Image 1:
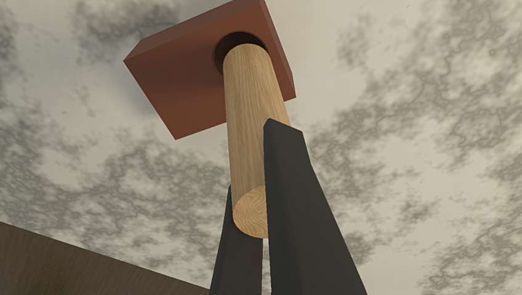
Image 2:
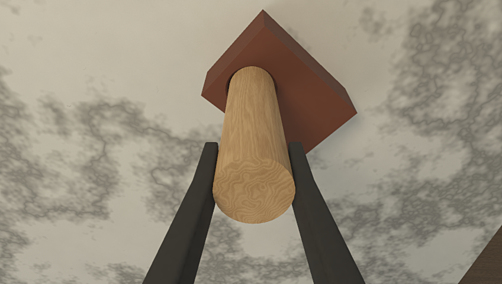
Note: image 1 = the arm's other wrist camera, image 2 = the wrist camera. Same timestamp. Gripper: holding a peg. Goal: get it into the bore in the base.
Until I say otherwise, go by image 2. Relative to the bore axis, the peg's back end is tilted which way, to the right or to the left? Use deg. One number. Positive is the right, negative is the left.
0
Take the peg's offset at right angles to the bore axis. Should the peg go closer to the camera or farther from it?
Farther
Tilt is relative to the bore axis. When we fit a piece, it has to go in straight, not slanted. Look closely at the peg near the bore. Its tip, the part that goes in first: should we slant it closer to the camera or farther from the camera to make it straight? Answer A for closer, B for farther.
A
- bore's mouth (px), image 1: (240, 59)
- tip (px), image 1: (247, 67)
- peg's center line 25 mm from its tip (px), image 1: (251, 87)
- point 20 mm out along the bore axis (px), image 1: (238, 72)
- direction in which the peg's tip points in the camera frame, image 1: [-0.12, -0.63, 0.77]
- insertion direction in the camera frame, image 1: [-0.01, -0.58, 0.82]
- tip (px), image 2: (251, 88)
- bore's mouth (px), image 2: (251, 90)
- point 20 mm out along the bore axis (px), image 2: (251, 104)
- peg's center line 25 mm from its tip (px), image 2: (252, 101)
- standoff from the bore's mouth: 7 mm
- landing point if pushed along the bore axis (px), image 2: (251, 84)
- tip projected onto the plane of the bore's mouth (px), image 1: (247, 63)
